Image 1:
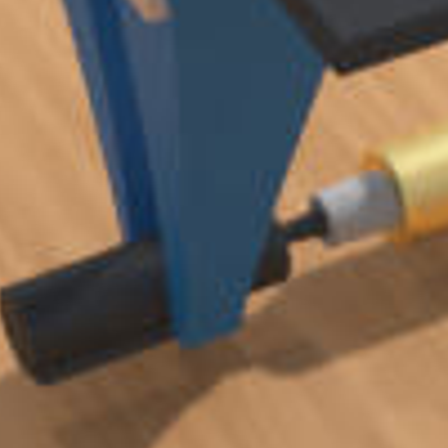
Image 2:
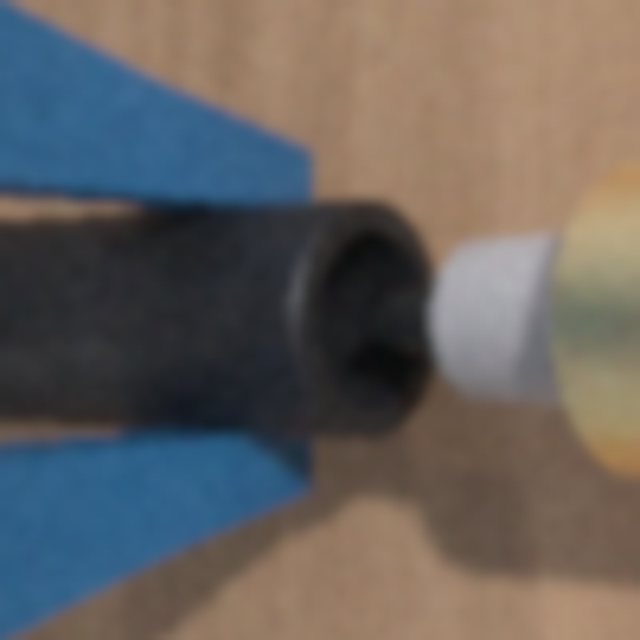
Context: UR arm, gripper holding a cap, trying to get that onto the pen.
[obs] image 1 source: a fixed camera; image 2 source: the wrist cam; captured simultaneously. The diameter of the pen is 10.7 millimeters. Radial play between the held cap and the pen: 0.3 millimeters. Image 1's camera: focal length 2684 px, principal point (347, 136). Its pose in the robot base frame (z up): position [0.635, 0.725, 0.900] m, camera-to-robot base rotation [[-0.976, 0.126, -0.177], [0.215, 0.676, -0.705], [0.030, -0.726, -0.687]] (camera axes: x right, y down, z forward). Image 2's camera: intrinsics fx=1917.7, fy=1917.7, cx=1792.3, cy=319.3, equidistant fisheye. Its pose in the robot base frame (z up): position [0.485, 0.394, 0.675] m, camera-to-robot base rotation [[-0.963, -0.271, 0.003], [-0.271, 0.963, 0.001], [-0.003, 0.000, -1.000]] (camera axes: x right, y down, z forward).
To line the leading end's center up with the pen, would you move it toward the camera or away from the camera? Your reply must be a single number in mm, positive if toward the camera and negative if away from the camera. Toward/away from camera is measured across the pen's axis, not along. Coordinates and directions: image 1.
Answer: 0.0
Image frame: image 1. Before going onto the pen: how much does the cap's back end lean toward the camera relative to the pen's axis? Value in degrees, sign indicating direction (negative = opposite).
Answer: -0.1
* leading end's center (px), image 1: (271, 239)
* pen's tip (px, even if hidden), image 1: (279, 236)
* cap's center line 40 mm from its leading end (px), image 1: (51, 319)
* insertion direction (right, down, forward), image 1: [0.88, -0.31, 0.36]
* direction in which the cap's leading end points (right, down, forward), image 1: [0.88, -0.31, 0.36]
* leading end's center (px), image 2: (373, 318)
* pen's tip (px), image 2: (389, 320)
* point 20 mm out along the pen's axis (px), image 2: (191, 320)
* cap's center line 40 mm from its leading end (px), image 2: (21, 321)
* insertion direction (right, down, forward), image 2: [1.00, 0.00, 0.00]
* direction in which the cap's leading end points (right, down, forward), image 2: [1.00, 0.00, -0.01]
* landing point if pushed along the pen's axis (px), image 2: (389, 318)
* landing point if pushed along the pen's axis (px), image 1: (278, 236)
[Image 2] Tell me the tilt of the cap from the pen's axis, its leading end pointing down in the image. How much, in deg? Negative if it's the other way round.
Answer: -0.1
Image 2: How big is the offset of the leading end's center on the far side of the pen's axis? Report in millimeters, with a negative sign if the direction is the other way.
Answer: 0.0
